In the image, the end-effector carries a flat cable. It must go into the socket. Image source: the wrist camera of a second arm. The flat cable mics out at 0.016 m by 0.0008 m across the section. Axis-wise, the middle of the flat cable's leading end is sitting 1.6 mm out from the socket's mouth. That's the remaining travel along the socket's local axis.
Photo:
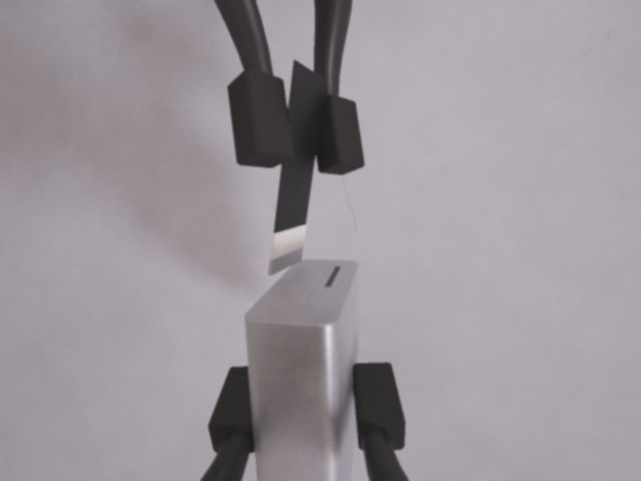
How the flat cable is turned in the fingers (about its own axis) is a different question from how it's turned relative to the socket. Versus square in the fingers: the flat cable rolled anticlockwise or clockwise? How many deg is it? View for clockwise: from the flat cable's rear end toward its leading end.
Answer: 25° anticlockwise
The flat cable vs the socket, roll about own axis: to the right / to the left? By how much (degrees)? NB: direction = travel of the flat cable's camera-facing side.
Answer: 12° left
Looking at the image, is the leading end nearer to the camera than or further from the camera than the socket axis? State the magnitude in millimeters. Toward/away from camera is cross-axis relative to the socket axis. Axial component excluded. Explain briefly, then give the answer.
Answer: Leading end at (286, 267), socket at (333, 274)
Gap along the axis ≈ 1.6 mm
Pushed straight in, it lands at (286, 273)
Its miss has a component of 3.2 px further from the camera
Scale that way ≈ 1.26 px/mm
Offset = 3.2 / 1.26 = 2.5 mm
Final answer: 2.5 mm further
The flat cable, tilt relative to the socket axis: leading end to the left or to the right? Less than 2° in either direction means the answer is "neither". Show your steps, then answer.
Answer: Leading end at (286, 267)
30 mm back along its center line: (302, 143)
If it were straight, that would be at (280, 142)
The difference has a component of 22.0 px to the right
At about 4.36 px/mm, that's 22.0 / 4.36 = 5.0 mm
Its rear end leans asin(5.0 / 30) = 10° that way, so its leading end points to the left
Final answer: left
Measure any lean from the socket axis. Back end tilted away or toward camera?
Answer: toward
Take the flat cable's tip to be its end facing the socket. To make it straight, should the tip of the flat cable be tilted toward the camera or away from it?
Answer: The tip should be tilted 2° toward the camera.
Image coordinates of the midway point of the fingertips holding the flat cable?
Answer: (307, 166)
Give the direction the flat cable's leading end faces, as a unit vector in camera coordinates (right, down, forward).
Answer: [-0.15, 0.96, 0.24]
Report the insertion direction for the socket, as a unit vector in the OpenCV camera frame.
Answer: [0.02, 0.98, 0.22]
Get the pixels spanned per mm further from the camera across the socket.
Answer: 1.3
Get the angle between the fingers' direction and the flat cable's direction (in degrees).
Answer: 24
